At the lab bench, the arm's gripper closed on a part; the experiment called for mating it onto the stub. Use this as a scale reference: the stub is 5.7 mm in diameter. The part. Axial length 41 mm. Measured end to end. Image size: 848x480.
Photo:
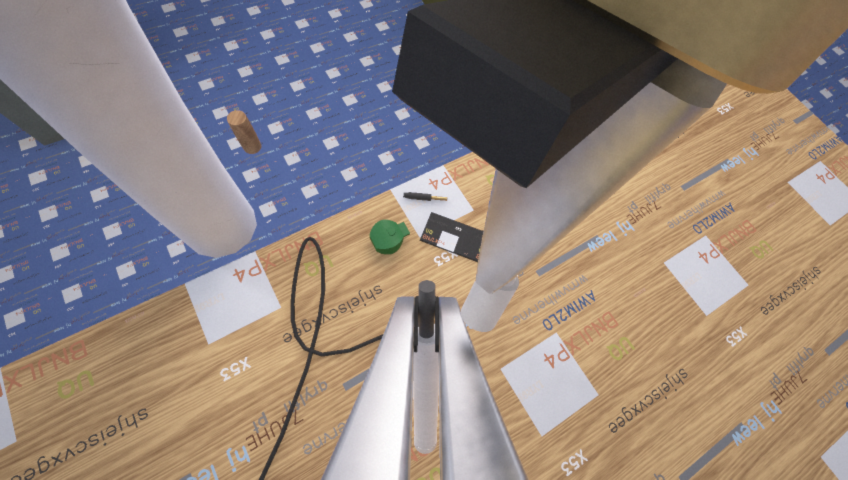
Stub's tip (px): (426, 286)
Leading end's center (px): (478, 317)
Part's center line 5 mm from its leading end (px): (483, 306)
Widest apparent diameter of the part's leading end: 38 px
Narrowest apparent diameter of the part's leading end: 25 px
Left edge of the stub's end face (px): (418, 285)
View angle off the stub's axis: 45 degrees
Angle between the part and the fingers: 12 degrees
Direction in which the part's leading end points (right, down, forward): [-0.29, 0.76, 0.58]
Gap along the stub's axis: 2 mm
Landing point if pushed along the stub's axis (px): (477, 321)
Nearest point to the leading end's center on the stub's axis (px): (427, 282)
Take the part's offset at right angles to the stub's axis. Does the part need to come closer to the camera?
No.
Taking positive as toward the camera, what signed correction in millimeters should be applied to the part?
-13 mm
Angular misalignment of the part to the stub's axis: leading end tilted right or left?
Left
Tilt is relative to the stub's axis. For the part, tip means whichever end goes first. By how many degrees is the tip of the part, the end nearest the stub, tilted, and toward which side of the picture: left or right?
15° to the left
